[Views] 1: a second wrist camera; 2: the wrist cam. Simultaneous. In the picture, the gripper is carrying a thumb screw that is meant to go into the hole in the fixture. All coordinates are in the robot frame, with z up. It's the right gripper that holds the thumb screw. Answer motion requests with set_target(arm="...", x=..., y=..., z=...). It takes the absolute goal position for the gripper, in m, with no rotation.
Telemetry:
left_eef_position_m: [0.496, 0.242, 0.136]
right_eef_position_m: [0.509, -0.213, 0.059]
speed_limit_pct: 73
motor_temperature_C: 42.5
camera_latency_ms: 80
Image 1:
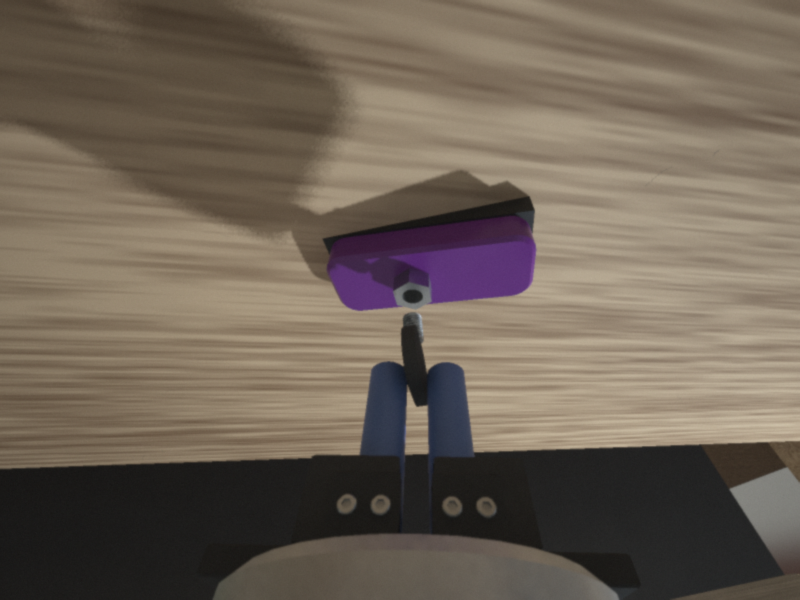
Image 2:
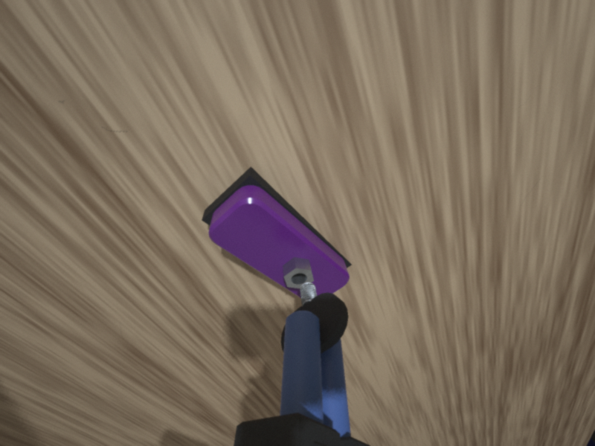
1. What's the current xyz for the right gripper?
[0.509, -0.213, 0.059]

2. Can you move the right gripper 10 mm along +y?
set_target(arm="right", x=0.509, y=-0.203, z=0.059)
